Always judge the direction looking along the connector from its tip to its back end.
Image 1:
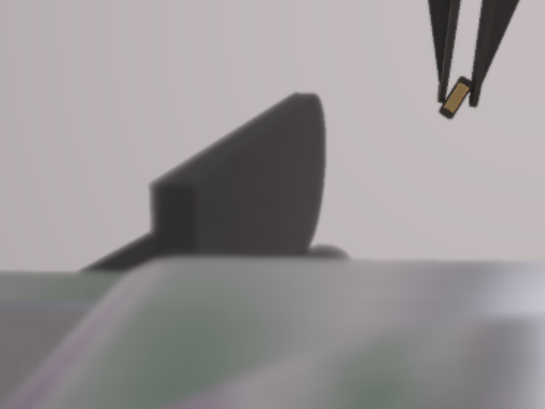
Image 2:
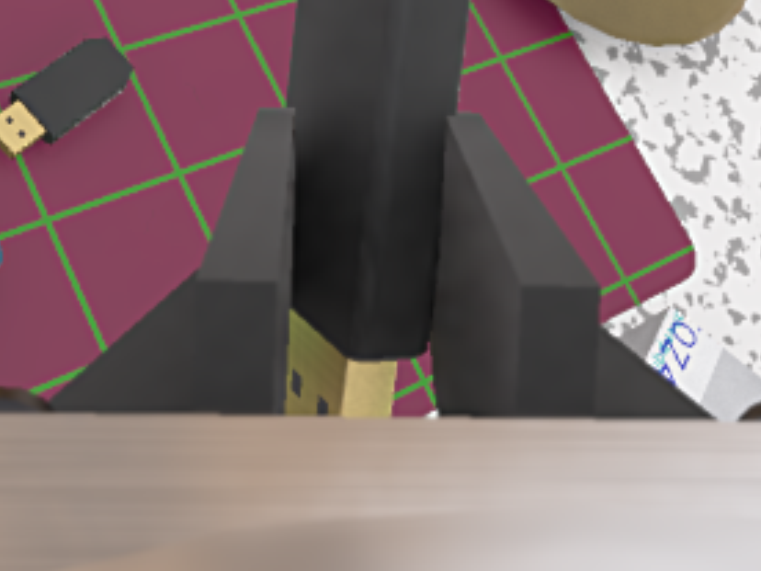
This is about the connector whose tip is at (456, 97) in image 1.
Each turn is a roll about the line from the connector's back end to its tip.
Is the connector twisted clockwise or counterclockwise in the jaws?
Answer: Clockwise

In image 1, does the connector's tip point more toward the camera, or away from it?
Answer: Toward
